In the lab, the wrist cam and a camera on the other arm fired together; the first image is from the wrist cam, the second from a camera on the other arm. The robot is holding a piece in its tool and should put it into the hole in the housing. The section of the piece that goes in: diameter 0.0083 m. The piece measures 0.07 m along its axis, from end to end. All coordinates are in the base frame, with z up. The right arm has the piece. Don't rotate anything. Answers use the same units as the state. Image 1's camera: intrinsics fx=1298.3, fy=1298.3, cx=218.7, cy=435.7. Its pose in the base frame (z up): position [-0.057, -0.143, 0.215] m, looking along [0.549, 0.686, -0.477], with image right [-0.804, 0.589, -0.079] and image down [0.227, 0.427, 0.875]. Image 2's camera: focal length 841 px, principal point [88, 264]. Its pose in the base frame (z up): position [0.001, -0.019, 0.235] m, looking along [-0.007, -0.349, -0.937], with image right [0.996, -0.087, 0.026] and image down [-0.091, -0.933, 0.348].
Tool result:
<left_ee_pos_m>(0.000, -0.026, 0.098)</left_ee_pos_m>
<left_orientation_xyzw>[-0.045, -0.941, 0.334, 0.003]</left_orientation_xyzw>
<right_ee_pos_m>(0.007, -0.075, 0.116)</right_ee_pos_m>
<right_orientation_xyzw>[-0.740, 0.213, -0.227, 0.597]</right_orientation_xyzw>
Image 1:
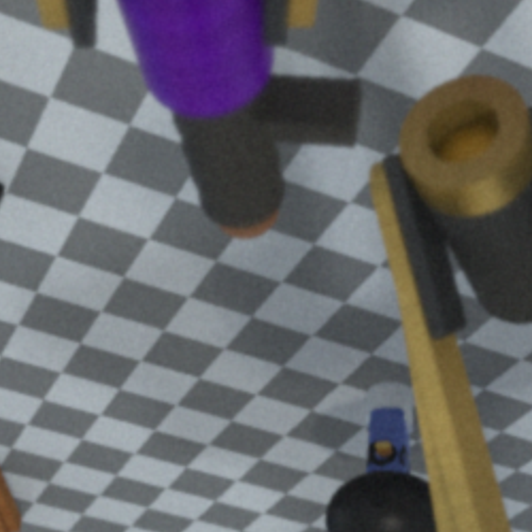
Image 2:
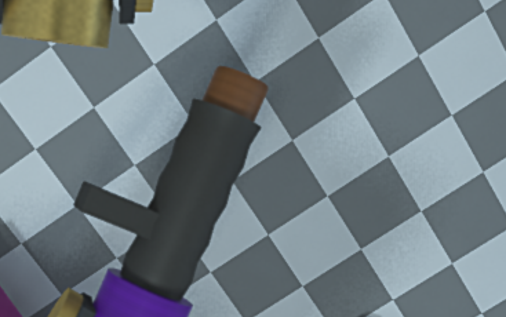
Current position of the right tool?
(0.007, -0.075, 0.116)
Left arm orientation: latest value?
[-0.045, -0.941, 0.334, 0.003]
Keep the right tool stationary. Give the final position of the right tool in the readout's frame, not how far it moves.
(0.007, -0.075, 0.116)
